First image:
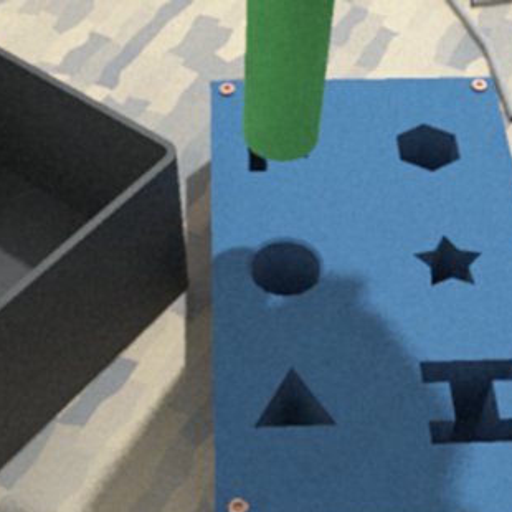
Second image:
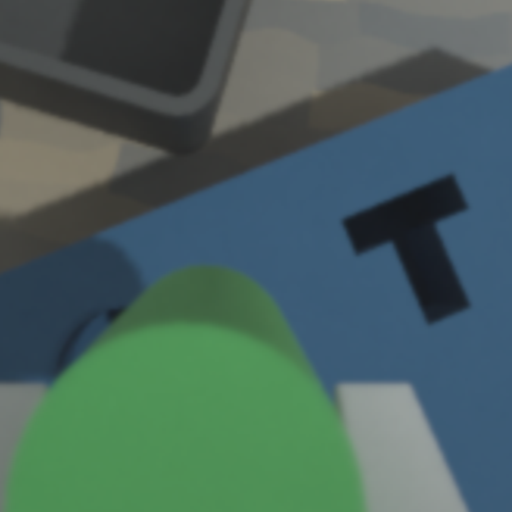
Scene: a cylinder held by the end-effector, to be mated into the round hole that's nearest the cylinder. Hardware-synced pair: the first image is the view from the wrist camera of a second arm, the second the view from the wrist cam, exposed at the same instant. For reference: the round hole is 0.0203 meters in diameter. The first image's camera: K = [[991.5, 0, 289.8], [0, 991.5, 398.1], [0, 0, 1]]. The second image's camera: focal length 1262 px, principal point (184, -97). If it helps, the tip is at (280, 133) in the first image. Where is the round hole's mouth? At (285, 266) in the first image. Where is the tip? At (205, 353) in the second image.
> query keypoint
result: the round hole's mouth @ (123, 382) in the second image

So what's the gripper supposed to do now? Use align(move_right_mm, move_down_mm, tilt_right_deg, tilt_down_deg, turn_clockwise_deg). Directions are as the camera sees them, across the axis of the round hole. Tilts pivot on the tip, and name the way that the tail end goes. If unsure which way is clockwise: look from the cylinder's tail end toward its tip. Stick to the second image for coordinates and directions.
align(-11.4, 5.9, 1, -3, 0)
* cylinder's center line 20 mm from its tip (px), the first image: (285, 72)
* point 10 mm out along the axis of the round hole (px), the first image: (285, 242)
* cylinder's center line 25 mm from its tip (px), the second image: (202, 381)
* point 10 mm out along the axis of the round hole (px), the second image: (120, 387)
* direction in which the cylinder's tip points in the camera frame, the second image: [0.03, 0.24, 0.97]
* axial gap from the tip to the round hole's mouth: 3.75 cm
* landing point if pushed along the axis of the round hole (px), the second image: (202, 338)
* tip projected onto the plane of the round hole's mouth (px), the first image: (278, 232)
